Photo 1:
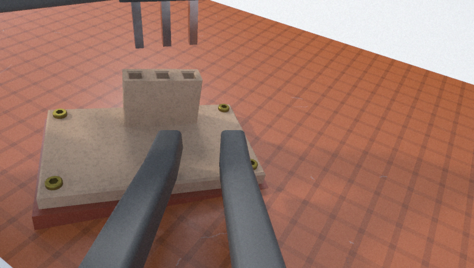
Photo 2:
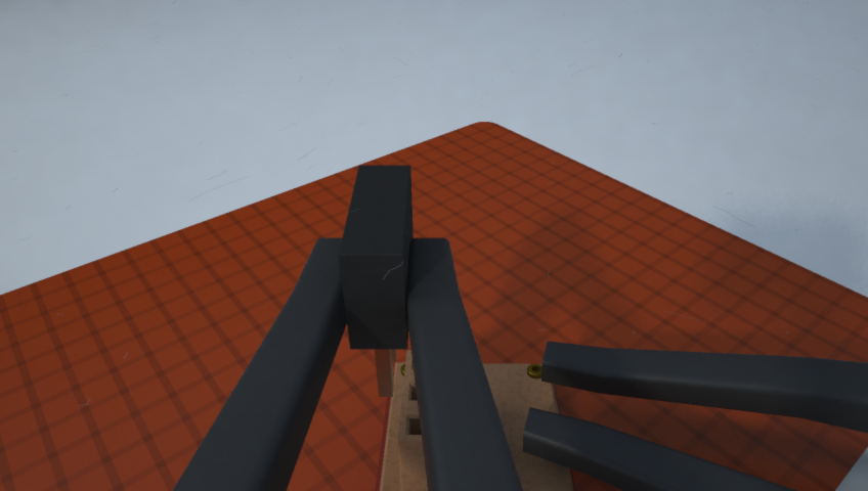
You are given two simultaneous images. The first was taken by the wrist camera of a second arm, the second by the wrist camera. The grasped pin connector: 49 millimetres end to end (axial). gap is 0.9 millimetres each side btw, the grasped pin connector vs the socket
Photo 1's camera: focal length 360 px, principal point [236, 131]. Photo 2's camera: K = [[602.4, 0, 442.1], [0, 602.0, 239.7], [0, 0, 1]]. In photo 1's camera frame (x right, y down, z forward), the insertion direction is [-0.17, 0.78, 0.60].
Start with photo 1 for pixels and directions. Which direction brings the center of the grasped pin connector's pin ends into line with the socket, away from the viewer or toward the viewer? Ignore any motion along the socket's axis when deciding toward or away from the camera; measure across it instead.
Toward
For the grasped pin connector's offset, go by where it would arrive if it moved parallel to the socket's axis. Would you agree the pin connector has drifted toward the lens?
No
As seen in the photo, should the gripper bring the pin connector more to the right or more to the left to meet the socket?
It should bring it more to the left.
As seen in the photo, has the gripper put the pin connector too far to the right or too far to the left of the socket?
It has put it too far to the right.
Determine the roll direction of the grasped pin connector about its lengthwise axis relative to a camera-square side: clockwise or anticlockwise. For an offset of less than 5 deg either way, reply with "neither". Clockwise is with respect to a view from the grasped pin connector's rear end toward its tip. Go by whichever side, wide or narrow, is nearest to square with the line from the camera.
Anticlockwise
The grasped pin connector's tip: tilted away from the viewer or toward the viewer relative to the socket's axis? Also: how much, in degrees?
Away, 1.1 deg
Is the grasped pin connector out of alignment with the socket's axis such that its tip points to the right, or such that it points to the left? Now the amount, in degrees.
Right, 5.2 deg
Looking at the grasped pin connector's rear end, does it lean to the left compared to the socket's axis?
Yes
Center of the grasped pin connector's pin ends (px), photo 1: [166, 44]
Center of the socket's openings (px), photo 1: [163, 74]
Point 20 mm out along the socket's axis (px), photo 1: [165, 32]
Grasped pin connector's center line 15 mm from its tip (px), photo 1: [165, 12]
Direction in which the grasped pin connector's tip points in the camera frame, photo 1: [-0.09, 0.77, 0.63]
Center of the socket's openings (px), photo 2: [421, 391]
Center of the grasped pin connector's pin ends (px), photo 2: [389, 356]
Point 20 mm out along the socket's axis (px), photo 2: [419, 335]
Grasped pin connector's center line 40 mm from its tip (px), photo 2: [380, 238]
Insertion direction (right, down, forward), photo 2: [0.00, 0.86, 0.51]
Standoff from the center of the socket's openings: 10.5 mm
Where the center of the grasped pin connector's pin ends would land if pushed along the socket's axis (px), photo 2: [391, 384]
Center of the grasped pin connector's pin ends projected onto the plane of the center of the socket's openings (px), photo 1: [165, 65]
